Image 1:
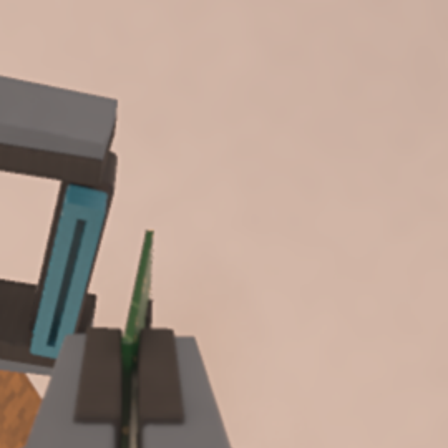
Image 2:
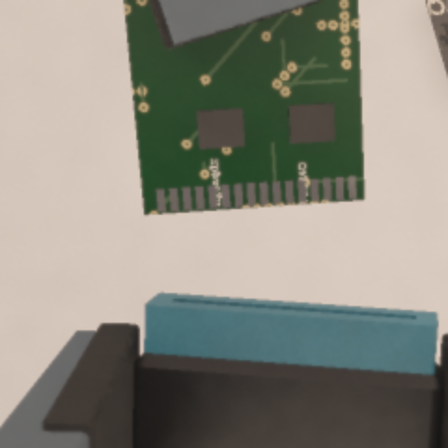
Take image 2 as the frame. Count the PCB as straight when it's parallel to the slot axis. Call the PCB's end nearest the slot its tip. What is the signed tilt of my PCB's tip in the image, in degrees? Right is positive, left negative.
6°
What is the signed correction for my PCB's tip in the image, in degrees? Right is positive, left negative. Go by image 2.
-6°
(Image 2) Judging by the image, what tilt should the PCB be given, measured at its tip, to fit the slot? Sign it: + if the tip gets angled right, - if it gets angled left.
-6°
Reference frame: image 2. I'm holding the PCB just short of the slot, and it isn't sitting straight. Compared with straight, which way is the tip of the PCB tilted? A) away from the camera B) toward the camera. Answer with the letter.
A
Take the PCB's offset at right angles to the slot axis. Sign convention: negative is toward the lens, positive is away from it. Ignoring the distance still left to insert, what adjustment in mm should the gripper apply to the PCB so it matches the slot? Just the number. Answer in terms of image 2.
-17.2
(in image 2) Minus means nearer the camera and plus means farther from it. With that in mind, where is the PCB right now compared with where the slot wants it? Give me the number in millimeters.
+17.2 mm
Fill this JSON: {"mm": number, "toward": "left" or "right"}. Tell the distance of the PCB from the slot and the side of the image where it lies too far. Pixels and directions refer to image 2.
{"mm": 6.3, "toward": "left"}
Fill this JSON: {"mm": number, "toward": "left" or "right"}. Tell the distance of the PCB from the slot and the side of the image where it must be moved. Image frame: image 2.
{"mm": 6.3, "toward": "right"}
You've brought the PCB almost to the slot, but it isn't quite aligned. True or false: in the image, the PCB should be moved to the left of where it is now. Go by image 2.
False
